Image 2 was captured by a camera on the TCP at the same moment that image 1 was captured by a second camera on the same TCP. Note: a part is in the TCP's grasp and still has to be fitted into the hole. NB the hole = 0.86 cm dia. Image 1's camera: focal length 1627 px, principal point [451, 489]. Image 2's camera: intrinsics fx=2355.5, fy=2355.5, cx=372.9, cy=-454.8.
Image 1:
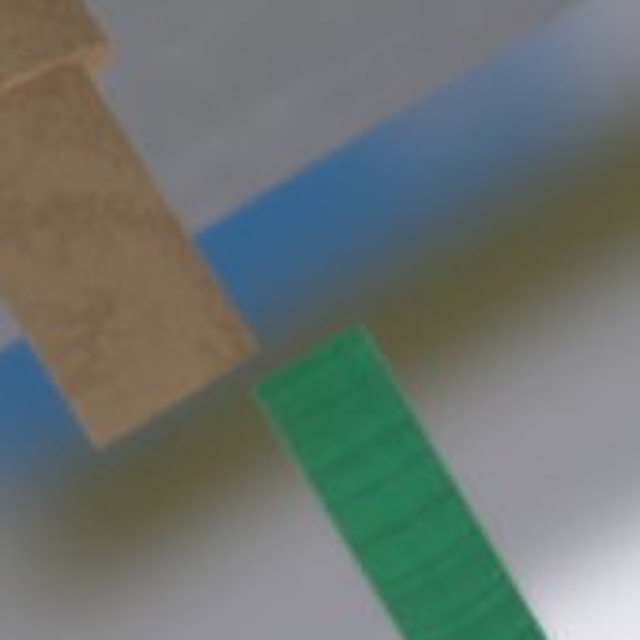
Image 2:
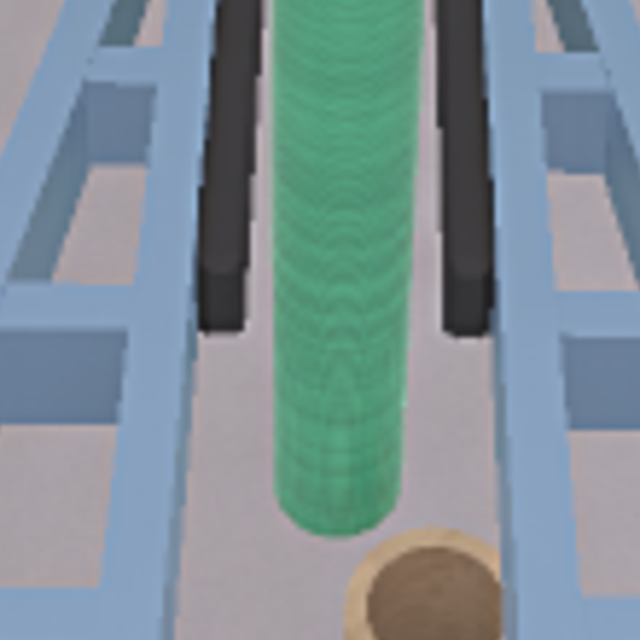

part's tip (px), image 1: [305, 355]
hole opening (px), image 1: [179, 399]
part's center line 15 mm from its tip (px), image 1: [426, 557]
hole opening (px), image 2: [436, 609]
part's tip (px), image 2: [337, 478]
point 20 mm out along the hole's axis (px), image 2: [448, 397]
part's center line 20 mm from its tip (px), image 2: [342, 276]
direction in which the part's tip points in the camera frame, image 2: [-0.02, 0.82, 0.58]
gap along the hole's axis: 2 mm
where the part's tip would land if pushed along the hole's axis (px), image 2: [337, 497]
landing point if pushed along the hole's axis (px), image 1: [290, 330]
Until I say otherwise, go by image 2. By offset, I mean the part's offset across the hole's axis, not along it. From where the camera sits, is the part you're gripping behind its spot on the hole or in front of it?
Behind
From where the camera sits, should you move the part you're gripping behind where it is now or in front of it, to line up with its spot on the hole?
In front
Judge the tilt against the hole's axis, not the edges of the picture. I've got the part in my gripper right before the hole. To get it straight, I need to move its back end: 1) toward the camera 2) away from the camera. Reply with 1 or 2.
2
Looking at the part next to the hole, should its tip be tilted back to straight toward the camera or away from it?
Its tip should be tilted back toward the camera.
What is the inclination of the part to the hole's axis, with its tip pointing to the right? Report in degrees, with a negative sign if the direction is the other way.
0
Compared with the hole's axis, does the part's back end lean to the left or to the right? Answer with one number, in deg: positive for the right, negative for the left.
0
